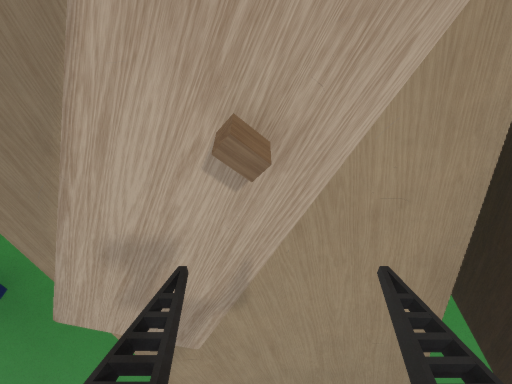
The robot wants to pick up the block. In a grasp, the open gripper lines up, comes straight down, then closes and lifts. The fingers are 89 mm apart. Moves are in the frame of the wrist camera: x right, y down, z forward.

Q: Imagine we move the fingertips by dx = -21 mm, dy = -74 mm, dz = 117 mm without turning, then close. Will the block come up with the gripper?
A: Yes.
